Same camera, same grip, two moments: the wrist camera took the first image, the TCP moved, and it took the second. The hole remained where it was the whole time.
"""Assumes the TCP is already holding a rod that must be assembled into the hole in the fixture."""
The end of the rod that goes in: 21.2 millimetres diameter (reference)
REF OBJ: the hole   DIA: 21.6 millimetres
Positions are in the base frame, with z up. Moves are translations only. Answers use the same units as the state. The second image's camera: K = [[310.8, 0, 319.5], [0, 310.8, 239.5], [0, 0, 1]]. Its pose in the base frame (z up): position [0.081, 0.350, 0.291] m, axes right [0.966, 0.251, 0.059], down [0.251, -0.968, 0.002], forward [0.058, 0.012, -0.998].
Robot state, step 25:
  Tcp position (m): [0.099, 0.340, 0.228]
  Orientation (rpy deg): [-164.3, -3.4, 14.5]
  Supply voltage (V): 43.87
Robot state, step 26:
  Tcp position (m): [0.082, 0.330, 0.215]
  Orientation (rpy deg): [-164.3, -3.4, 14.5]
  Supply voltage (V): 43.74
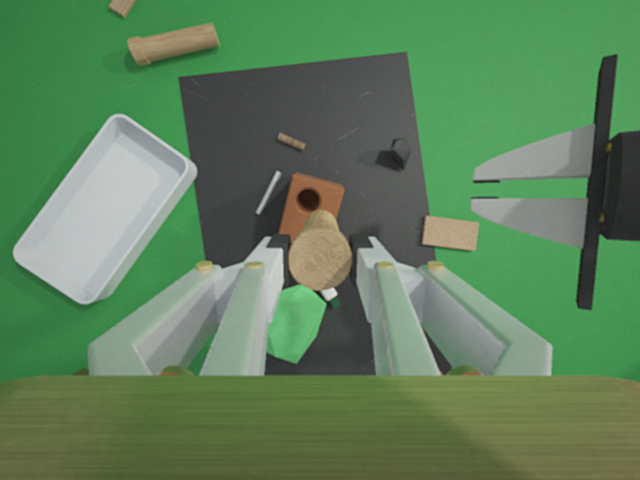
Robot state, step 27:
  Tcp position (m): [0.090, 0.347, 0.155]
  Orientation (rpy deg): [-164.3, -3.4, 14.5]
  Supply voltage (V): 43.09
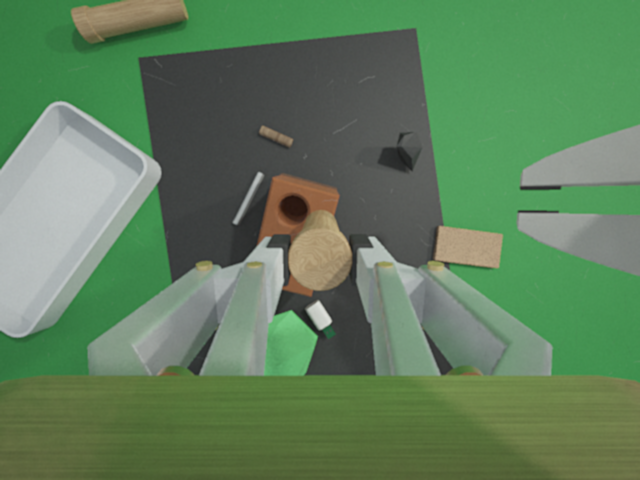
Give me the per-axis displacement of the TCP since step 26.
[0.008, 0.017, -0.060]
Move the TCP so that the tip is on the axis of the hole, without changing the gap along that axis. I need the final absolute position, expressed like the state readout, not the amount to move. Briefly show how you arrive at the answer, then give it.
Now at [0.090, 0.347, 0.155]
Move by [-0.021, 0.003, 0.001]
x: 0.090 - 0.021 = 0.069
y: 0.347 + 0.003 = 0.350
z: 0.155 + 0.001 = 0.156
Answer: [0.069, 0.350, 0.156]
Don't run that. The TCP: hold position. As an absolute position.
[0.090, 0.347, 0.155]
